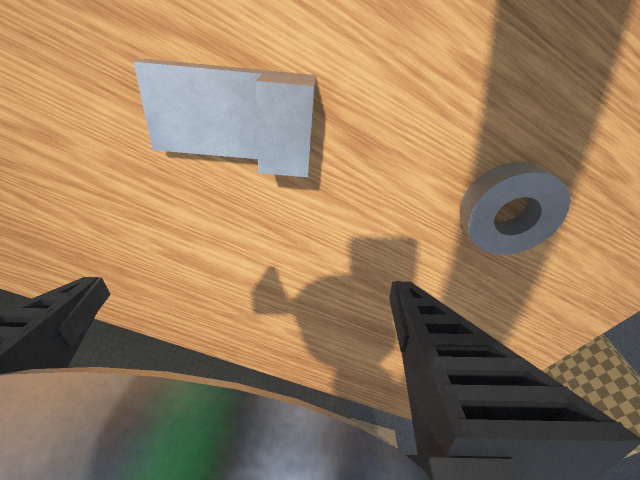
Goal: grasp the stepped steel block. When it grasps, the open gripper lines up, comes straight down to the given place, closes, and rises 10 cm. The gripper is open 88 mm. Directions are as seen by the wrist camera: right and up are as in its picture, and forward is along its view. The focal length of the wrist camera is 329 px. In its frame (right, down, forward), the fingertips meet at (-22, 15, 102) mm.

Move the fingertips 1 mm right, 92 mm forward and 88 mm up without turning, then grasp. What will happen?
It's held firmly, and lifts cleanly.
